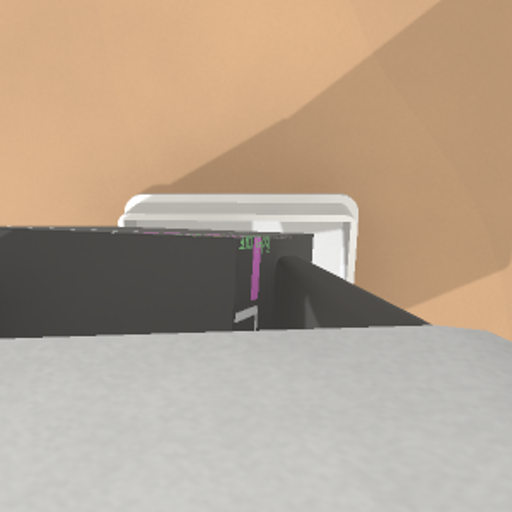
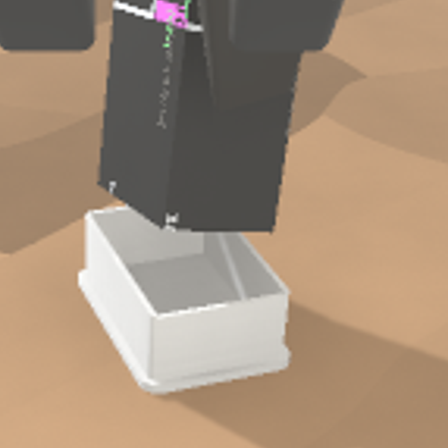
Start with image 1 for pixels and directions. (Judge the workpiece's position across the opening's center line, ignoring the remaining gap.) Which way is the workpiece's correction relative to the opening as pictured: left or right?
Right
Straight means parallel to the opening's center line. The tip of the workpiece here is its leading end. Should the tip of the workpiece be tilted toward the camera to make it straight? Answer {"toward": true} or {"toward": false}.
{"toward": true}
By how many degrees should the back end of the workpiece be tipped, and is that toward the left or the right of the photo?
15°, toward the right.
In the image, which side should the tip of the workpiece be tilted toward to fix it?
Left
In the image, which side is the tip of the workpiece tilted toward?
Right
